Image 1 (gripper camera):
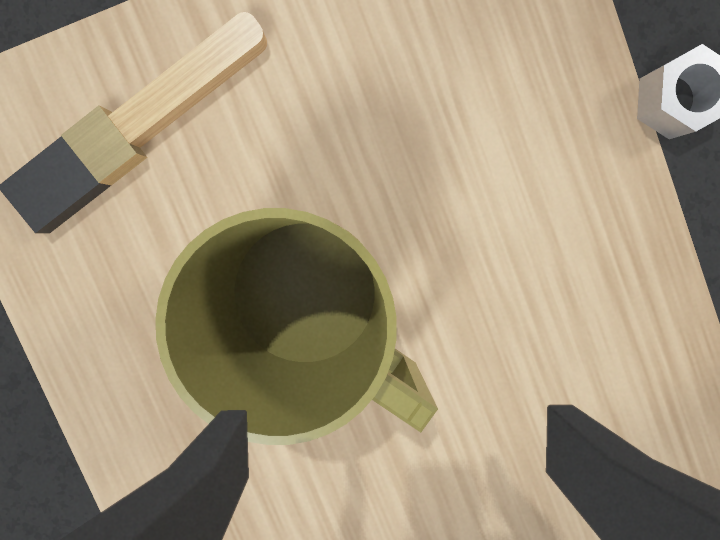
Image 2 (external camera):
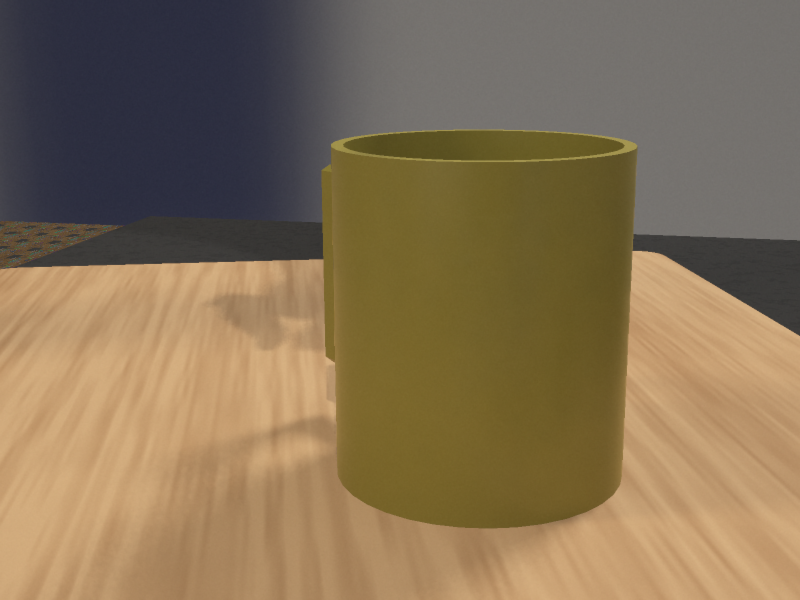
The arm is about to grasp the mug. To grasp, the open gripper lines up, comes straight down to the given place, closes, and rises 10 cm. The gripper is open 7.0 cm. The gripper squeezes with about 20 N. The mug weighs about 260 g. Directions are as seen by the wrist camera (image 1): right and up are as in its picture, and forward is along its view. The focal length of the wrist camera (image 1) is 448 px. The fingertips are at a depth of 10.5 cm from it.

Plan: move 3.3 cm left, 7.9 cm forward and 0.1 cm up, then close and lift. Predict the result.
A finger hits the mug on the way in.

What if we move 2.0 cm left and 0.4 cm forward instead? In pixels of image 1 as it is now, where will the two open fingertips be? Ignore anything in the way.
(169, 438) and (457, 433)
